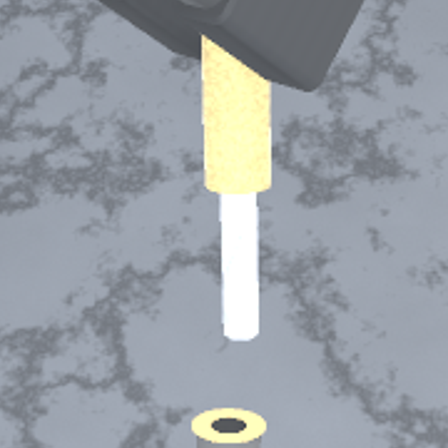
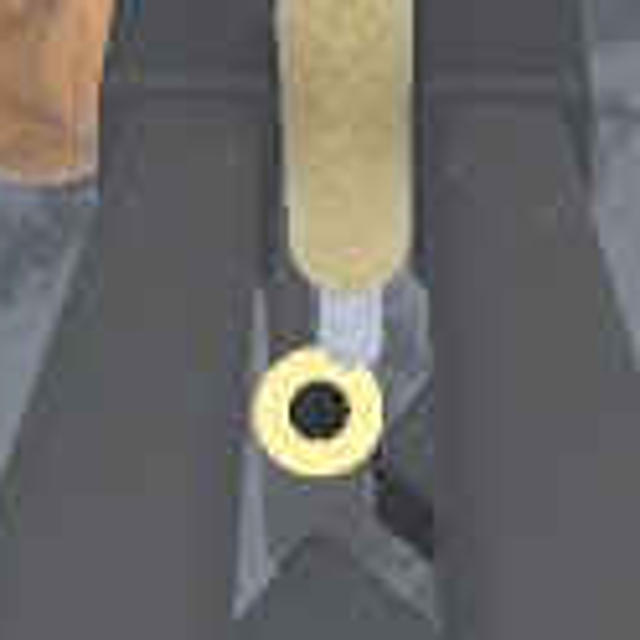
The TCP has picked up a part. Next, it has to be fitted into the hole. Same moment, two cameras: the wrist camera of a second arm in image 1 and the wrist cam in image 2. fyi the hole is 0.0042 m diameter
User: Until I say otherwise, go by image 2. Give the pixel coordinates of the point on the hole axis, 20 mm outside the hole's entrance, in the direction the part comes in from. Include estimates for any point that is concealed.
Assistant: [322, 294]
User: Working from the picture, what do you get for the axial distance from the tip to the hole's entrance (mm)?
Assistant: 12
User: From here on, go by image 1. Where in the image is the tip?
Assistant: [241, 336]
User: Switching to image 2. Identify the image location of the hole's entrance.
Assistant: [319, 411]
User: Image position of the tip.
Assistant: [352, 343]
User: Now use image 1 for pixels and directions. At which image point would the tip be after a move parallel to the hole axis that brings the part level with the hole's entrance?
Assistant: [239, 431]
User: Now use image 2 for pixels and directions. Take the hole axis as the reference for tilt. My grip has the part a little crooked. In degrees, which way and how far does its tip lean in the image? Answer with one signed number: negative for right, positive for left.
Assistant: -1.6°
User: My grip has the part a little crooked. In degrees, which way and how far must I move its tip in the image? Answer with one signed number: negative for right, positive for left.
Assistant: 1.6°
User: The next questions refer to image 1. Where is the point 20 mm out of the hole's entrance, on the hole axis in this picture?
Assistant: [231, 264]
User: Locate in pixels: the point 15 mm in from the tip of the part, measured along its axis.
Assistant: [238, 210]
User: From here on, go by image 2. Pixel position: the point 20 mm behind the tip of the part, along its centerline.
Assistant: [349, 222]
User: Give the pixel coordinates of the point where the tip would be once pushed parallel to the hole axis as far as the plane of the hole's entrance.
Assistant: [348, 410]
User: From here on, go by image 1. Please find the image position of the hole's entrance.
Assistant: [228, 425]
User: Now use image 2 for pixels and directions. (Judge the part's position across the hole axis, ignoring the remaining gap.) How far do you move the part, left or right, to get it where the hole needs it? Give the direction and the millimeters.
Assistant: 2 mm left
